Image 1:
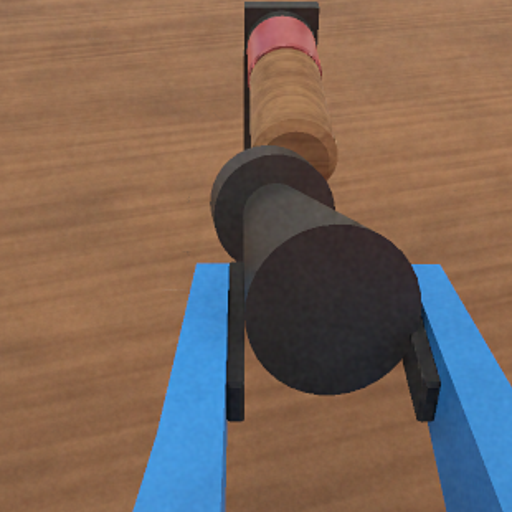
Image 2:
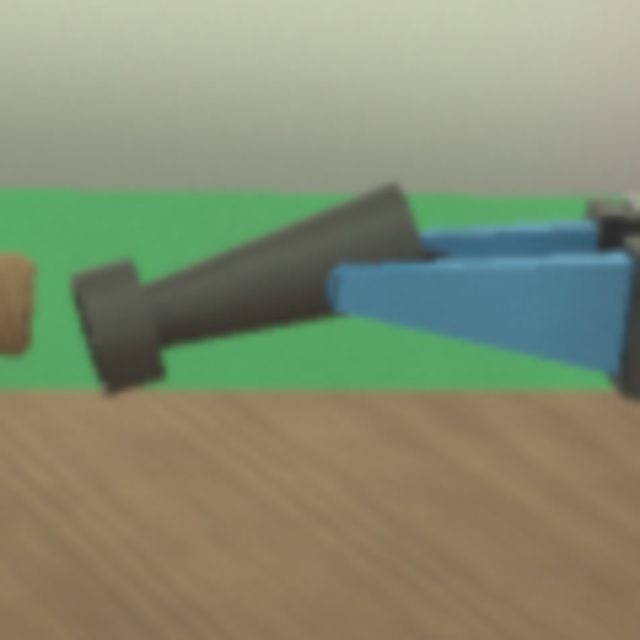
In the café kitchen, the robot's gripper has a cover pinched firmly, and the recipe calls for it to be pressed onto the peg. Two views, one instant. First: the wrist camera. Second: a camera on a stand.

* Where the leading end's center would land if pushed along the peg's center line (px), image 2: (32,332)
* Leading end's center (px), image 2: (87,336)
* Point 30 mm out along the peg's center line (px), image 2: (201,317)
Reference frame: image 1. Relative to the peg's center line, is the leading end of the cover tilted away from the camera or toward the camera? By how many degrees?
Away, 19°
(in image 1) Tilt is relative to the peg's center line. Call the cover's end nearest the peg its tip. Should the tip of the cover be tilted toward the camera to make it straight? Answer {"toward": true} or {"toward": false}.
{"toward": true}
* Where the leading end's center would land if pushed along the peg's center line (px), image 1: (265,176)
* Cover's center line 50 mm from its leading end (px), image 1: (318,285)
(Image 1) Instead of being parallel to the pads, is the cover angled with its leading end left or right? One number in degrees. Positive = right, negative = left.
-6
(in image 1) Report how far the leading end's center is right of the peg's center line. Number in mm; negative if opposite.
-6.5
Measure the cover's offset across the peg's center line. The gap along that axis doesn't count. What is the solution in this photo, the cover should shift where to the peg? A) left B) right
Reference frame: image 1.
B
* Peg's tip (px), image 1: (295,162)
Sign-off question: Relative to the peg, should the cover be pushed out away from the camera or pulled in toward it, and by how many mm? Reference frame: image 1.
In toward the camera, 2.9 mm
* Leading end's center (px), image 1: (266,201)
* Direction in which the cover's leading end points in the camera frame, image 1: [-0.11, -0.18, 0.98]
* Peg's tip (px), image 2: (33,306)
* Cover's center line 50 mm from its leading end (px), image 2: (357,256)
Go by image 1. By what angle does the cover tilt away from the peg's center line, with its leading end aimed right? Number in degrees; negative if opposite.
-8
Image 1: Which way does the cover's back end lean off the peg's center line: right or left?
Right
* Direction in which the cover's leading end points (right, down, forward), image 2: [-0.96, 0.28, 0.03]
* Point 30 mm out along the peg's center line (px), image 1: (305,246)
